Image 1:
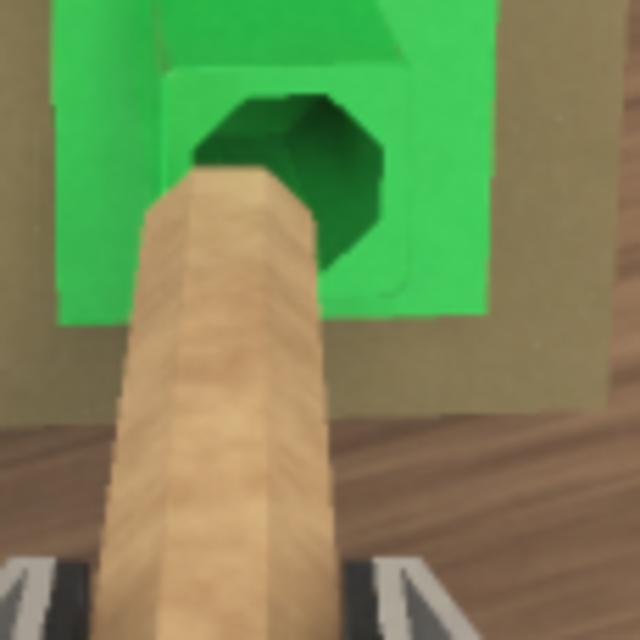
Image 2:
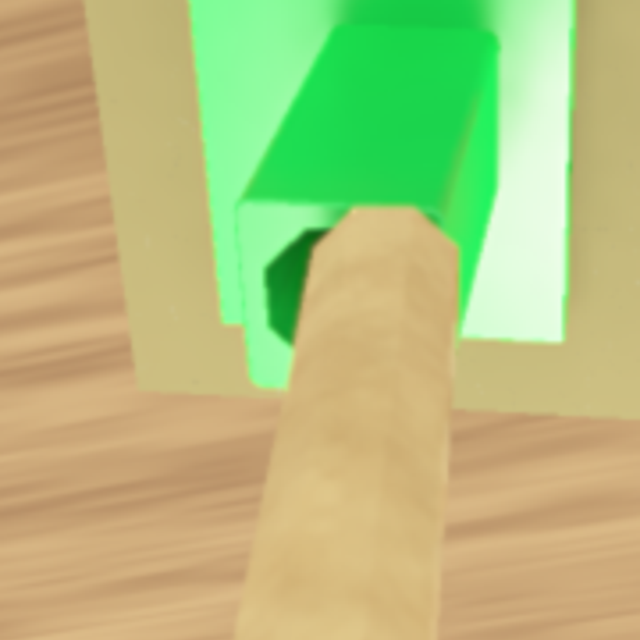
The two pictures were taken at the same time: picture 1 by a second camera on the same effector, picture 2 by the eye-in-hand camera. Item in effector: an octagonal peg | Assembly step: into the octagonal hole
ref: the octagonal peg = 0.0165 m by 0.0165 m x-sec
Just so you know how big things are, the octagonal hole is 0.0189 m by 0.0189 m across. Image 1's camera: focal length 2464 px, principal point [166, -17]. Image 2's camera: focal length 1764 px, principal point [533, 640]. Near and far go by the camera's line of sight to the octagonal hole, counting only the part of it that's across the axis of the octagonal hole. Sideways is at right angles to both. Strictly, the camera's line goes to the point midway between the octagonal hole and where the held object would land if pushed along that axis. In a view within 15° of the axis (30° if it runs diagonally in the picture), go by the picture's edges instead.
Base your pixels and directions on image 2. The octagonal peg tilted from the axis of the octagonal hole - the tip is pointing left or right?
left
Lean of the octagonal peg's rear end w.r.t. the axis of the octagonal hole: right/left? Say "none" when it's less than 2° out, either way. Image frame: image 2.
right
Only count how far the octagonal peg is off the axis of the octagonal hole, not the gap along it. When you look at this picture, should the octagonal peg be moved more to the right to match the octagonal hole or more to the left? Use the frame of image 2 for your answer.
left
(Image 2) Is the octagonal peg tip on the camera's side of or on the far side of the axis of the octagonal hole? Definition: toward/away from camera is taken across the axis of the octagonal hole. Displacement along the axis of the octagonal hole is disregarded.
camera's side
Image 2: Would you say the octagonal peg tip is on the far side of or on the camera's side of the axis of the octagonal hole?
camera's side
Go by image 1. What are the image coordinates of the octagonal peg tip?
[229, 246]
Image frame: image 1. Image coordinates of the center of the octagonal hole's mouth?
[287, 185]
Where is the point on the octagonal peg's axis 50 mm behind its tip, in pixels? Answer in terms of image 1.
[222, 466]
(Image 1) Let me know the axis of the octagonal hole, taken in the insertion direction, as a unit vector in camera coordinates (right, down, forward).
[-0.05, -0.28, 0.96]
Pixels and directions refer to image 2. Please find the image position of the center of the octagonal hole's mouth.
[343, 302]
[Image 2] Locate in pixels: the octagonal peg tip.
[387, 273]
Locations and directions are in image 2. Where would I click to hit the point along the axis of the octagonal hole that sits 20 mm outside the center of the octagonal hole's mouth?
[311, 384]
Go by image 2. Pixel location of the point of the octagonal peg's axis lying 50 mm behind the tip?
[353, 525]
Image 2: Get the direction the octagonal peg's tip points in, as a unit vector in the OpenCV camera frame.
[0.00, -0.63, 0.77]
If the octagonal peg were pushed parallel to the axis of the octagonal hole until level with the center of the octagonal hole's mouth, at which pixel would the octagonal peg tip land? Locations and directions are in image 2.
[391, 263]
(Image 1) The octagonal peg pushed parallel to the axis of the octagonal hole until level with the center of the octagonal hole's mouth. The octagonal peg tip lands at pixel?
[226, 236]
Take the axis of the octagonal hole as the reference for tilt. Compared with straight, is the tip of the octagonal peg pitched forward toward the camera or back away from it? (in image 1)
The tip is pitched back away from the camera.
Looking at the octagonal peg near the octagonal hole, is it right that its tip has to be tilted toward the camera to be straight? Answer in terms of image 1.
Yes
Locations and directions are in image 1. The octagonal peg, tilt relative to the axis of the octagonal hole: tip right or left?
right
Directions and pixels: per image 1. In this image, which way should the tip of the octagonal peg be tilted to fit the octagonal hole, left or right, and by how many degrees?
Left, 5 degrees
